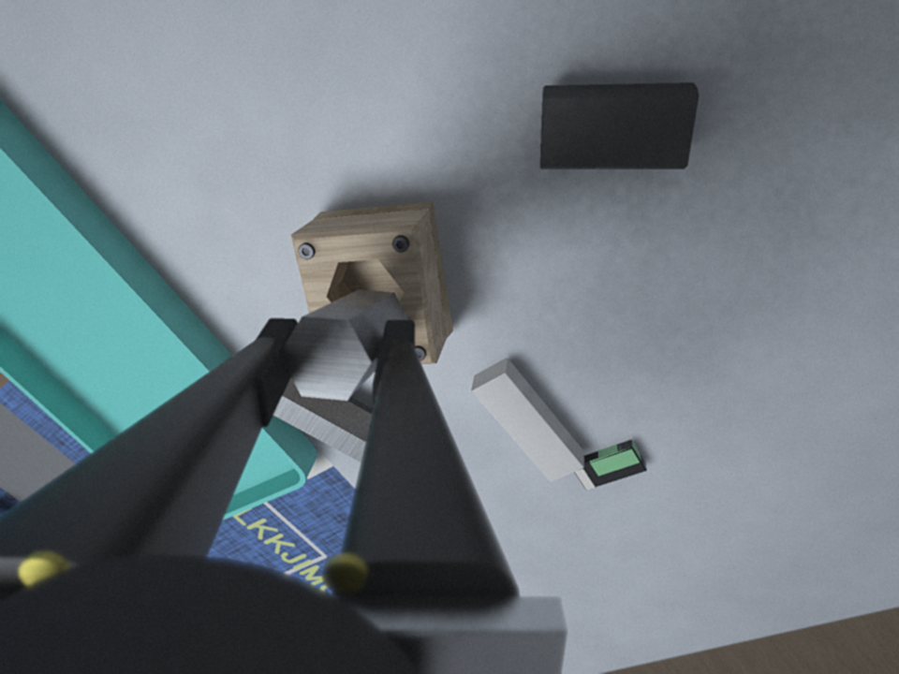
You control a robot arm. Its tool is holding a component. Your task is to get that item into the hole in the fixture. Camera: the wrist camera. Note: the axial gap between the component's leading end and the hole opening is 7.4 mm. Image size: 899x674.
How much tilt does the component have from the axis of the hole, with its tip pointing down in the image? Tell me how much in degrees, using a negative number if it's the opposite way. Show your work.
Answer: Tip at (375, 321)
50 mm back along its center line: (327, 356)
If it were straight, that would be at (324, 397)
The difference has a component of 38.5 px up in the image
At about 3.38 px/mm, that's 38.5 / 3.38 = 11.4 mm
Its rear end leans asin(11.4 / 50) = 13° that way, so its tip points down in the image
=> 13

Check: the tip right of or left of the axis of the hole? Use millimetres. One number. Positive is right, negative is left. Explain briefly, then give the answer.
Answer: Tip at (375, 321), hole at (364, 294)
Gap along the axis ≈ 7.4 mm
Pushed straight in, it lands at (381, 313)
Its miss has a component of 16.3 px right
Scale that way ≈ 2.8 px/mm
Offset = 16.3 / 2.8 = 5.8 mm
=> 5.8

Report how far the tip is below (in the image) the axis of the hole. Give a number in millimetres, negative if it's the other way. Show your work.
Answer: Tip at (375, 321), hole at (364, 294)
Gap along the axis ≈ 7.4 mm
Pushed straight in, it lands at (381, 313)
Its miss has a component of 17.7 px down in the image
Scale that way ≈ 2.68 px/mm
Offset = 17.7 / 2.68 = 6.6 mm
=> 6.6

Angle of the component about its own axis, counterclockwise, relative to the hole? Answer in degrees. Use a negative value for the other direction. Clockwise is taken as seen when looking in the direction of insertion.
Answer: -8
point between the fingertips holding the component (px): (342, 339)
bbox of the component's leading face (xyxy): [343, 289, 409, 353]
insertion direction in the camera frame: [0.16, -0.42, 0.89]
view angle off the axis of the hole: 27°
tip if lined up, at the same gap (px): (357, 302)
